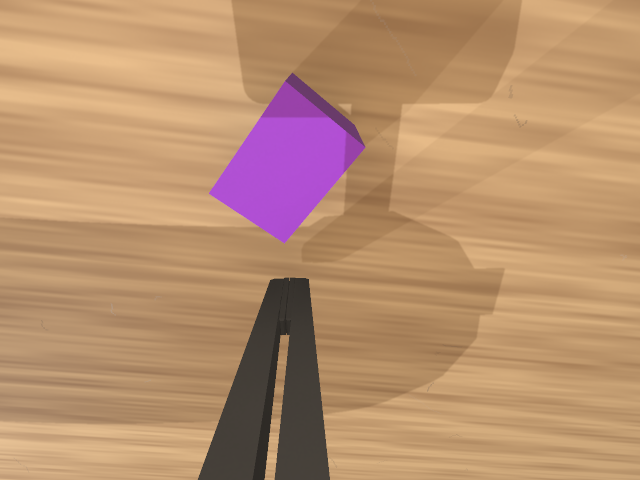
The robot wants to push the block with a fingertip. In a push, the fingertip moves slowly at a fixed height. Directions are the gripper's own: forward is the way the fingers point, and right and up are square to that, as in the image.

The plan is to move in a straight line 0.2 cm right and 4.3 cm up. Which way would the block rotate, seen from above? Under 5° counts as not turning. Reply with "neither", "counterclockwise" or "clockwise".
neither

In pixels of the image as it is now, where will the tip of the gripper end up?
(289, 171)

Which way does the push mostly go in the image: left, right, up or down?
up

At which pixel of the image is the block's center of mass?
(288, 156)
